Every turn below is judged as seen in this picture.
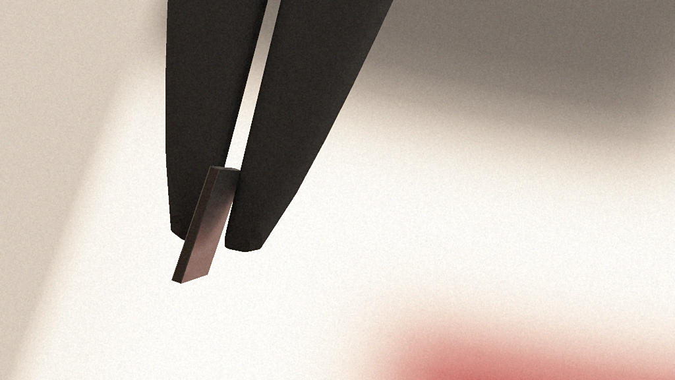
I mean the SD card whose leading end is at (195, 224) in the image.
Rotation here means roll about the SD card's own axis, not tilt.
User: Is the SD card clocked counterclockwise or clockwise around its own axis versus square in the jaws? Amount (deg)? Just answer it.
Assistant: 8.0° clockwise
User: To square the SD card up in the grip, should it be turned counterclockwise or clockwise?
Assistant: counterclockwise
